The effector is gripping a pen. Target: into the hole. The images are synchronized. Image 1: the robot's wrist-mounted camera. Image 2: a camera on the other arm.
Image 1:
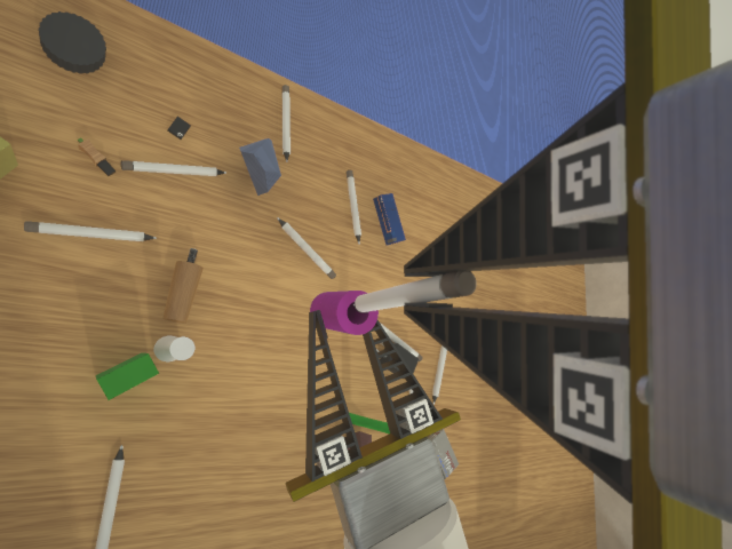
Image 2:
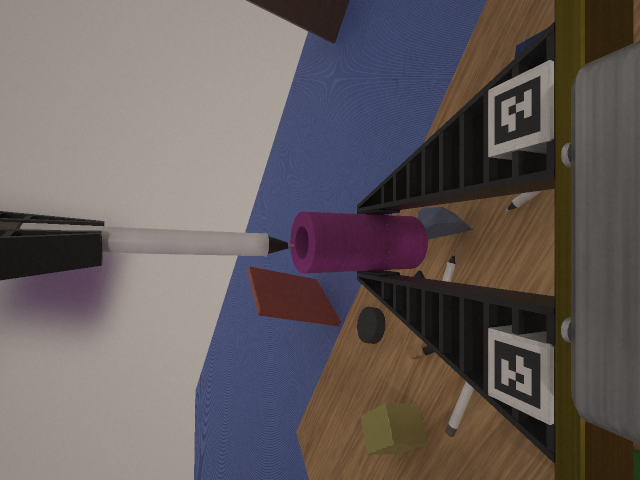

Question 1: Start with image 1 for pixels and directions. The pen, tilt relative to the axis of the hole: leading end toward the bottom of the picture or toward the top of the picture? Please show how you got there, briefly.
Leading end at (354,305)
50 mm back along its center line: (396,296)
If it were straight, that would be at (395,306)
The difference has a component of 10.3 px toward the top of the picture
At about 2.24 px/mm, that's 10.3 / 2.24 = 4.6 mm
Its back end leans asin(4.6 / 50) = 5° that way, so its leading end points toward the bottom of the picture
=> Down

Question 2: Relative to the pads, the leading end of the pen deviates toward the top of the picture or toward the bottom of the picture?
Down

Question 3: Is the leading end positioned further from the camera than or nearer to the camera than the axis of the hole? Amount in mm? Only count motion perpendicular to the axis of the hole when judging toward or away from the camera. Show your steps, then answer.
Image 1: leading end at (354,305), hole at (358,312)
Image 2: leading end at (293,245), hole at (301,242)
Let g be the gap along the axis, d the offset away from image 1's camera, and s the offset downward in image 1
s ≈ -4.0 mm
In image 1 it looks -2.2 mm out along the axis: 0.37 g + 0.93 d + 0.02 s = -2.2
In image 2 it looks 3.3 mm out along the axis: 0.92 g - 0.14 d - 0.38 s = 3.3
Solving: g = 1.5 mm, d = -2.9 mm
=> Nearer, 2.9 mm
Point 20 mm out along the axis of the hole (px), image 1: (372,313)
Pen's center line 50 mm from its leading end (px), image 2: (162,241)
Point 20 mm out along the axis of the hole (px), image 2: (253,242)
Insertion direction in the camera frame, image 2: [0.89, 0.00, 0.45]
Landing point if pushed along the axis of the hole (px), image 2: (297,245)
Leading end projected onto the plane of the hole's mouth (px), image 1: (353,305)

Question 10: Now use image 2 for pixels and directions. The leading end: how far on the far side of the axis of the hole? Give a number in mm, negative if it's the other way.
+4.8

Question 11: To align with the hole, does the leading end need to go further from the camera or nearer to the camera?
Nearer
